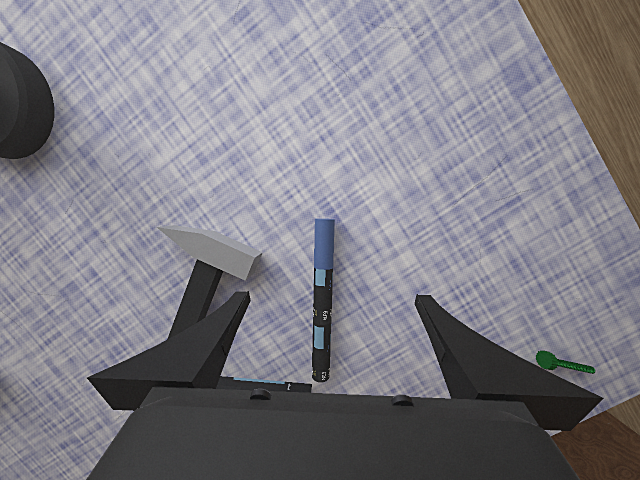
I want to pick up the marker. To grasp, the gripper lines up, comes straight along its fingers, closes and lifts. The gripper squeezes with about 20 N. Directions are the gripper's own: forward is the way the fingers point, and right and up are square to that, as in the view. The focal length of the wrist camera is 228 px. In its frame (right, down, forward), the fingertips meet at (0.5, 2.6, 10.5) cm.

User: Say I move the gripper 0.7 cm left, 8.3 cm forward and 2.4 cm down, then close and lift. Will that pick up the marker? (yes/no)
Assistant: yes
